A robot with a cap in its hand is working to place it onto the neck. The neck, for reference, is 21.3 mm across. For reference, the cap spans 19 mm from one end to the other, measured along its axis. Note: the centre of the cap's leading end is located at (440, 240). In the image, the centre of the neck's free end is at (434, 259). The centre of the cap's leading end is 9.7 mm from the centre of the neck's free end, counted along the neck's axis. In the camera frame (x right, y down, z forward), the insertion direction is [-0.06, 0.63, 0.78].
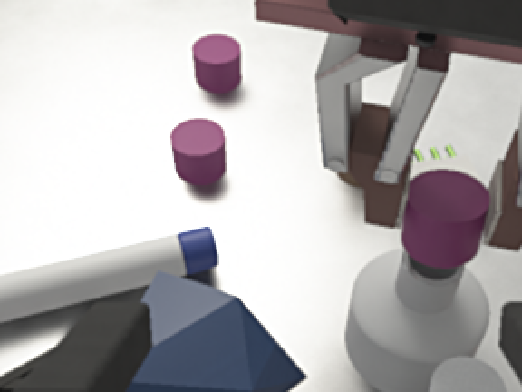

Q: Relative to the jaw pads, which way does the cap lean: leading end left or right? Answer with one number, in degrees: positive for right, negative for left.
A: 5

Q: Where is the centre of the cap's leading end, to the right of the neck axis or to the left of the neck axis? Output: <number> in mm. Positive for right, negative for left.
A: 0.0

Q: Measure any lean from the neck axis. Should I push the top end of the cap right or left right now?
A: Right

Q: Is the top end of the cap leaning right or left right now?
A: Left

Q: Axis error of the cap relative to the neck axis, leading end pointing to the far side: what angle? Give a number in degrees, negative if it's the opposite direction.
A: -6

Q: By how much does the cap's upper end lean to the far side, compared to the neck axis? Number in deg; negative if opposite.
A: 6

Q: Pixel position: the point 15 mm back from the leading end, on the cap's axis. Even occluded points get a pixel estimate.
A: (445, 205)

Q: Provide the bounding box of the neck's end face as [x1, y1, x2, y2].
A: [403, 236, 464, 283]

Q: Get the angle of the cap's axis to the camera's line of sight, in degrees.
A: 48°

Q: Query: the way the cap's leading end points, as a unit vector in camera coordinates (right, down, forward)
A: [0.00, 0.72, 0.69]

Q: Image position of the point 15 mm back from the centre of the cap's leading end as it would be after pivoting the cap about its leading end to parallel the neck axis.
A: (449, 209)

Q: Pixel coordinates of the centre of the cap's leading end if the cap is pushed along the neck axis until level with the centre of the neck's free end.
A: (434, 258)
